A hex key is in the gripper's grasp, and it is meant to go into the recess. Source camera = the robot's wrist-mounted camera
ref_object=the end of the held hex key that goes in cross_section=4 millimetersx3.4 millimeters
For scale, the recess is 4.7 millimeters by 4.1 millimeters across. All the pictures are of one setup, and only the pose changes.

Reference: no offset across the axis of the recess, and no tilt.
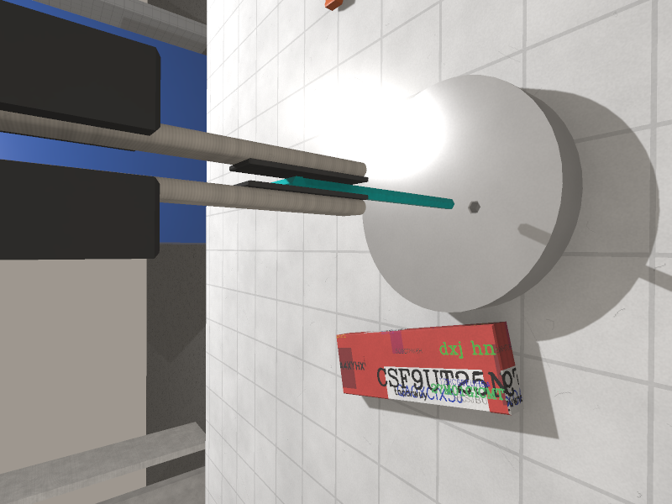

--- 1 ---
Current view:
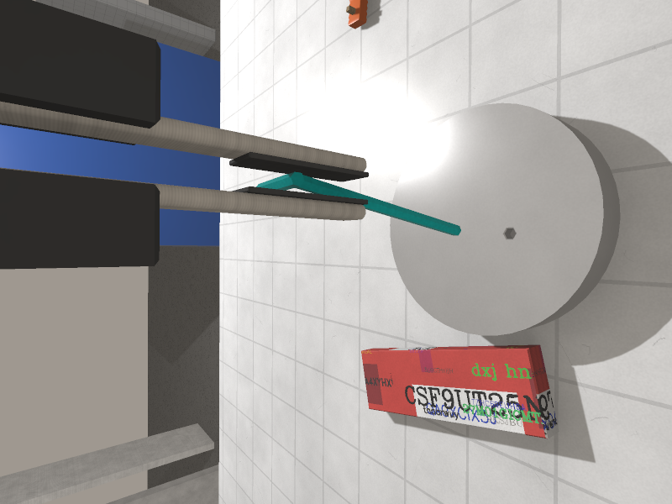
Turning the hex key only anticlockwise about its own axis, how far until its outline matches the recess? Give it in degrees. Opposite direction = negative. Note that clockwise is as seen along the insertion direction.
0
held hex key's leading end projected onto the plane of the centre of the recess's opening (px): (500, 233)

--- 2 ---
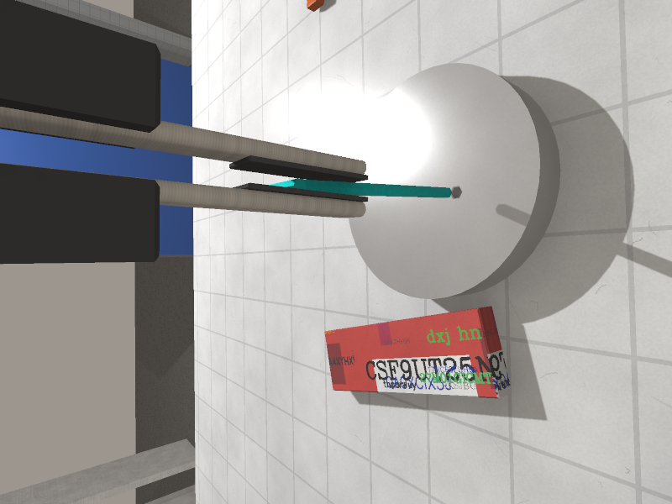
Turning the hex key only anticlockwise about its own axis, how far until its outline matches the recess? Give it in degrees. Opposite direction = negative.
2
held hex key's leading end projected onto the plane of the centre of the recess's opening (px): (464, 195)

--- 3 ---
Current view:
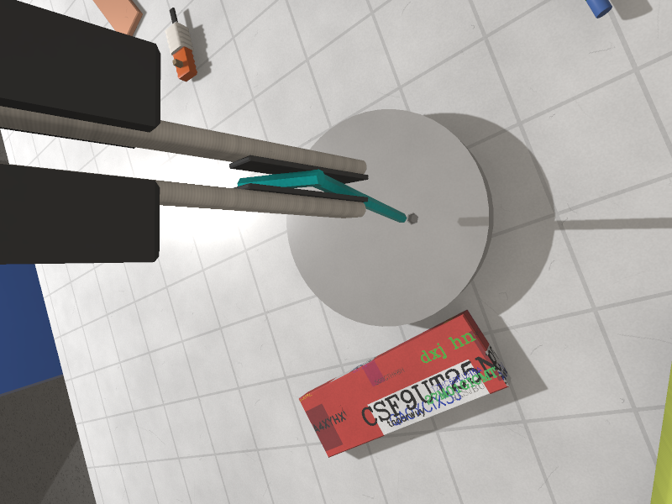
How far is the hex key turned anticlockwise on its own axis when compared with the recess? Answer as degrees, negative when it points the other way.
-19
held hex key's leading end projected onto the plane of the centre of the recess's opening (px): (413, 218)

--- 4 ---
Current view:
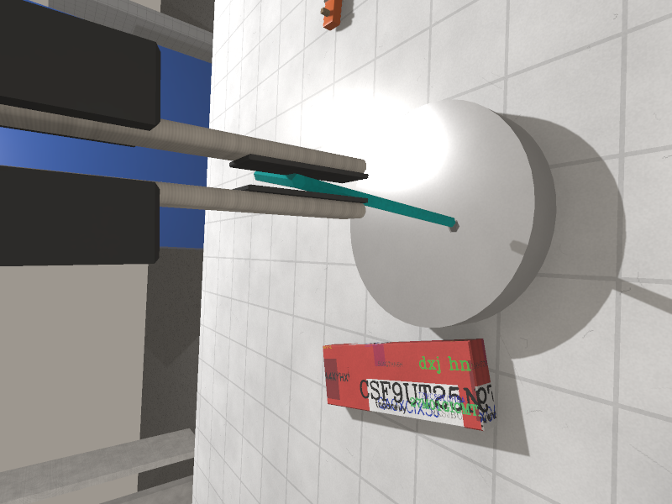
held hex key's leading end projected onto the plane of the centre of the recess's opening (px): (472, 225)
